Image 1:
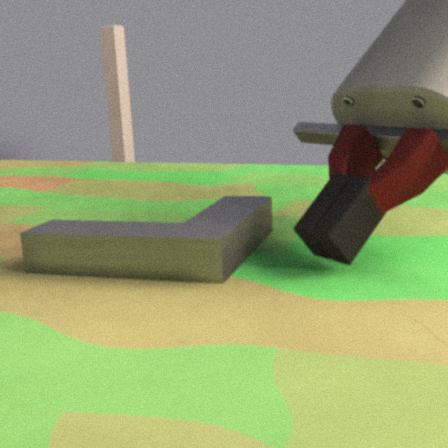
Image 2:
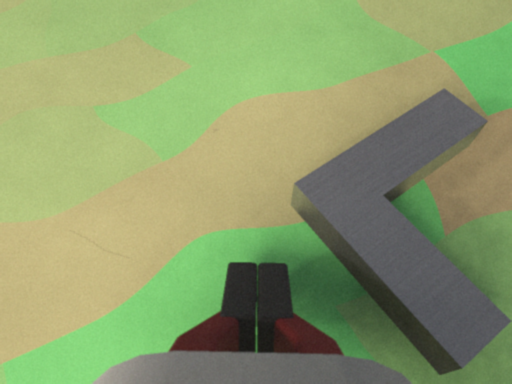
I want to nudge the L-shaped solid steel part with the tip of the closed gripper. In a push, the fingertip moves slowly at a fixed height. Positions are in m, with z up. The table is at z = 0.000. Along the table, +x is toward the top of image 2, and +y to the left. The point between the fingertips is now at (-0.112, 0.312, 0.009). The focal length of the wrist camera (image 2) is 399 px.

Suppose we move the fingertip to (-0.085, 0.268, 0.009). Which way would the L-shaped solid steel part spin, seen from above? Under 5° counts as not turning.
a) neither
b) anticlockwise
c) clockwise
a
